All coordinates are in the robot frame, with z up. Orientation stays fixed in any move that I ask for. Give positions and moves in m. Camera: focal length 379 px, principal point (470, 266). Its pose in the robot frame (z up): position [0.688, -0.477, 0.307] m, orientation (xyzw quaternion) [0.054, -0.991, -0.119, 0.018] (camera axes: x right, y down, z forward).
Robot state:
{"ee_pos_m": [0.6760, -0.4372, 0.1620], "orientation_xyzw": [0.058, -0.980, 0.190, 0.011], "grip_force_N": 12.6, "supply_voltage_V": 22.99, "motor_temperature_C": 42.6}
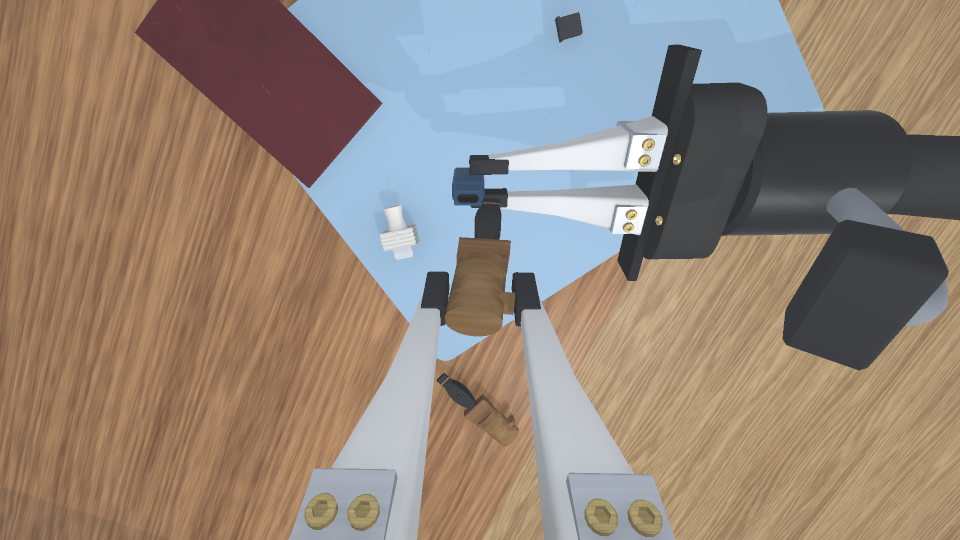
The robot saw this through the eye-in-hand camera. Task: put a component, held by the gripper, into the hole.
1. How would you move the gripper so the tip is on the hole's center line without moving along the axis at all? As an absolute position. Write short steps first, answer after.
Now at [0.6760, -0.4372, 0.1620]
Move by [0.0124, 0.0006, -0.0002]
x: 0.6760 + 0.0124 = 0.6884
y: -0.4372 + 0.0006 = -0.4366
z: 0.1620 - 0.0002 = 0.1618
So: [0.6884, -0.4366, 0.1618]
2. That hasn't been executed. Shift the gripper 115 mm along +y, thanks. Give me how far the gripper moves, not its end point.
[0.0000, 0.1150, 0.0000]
